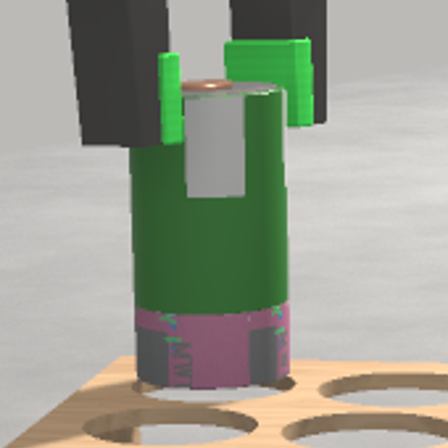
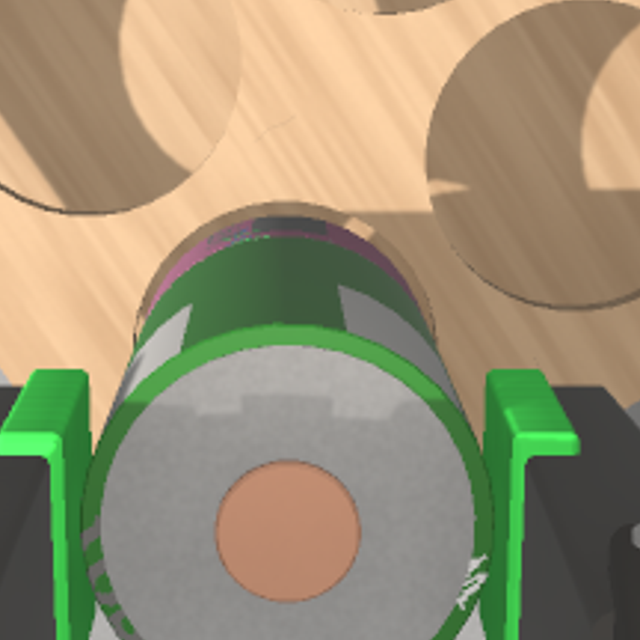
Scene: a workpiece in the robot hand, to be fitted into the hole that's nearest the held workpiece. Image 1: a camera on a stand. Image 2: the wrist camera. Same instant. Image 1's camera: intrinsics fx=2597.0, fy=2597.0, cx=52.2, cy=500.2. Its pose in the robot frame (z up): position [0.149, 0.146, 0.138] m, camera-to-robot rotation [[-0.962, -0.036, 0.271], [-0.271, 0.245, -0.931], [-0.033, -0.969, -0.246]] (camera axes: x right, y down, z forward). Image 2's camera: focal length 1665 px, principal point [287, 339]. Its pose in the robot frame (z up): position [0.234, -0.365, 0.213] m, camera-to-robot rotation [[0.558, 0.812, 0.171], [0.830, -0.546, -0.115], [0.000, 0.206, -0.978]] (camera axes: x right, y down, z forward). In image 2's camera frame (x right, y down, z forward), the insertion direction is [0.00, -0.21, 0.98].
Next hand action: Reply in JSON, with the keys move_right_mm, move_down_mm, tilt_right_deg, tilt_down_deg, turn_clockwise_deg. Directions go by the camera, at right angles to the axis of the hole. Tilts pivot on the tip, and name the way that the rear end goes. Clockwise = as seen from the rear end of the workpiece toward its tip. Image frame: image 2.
{"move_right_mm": 0.1, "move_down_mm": -0.1, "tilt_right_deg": 0, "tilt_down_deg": 0, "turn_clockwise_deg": 0}
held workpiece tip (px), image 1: [213, 374]
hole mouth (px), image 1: [213, 384]
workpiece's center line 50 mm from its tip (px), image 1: [207, 141]
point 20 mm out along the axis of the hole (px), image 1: [211, 292]
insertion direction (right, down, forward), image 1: [0.03, 0.97, 0.25]
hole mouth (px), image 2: [285, 353]
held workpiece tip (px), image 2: [284, 357]
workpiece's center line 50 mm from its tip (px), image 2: [286, 487]
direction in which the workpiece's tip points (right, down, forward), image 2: [-0.01, -0.21, 0.98]
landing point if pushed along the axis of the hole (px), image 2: [284, 353]
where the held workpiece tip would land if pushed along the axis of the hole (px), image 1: [213, 384]
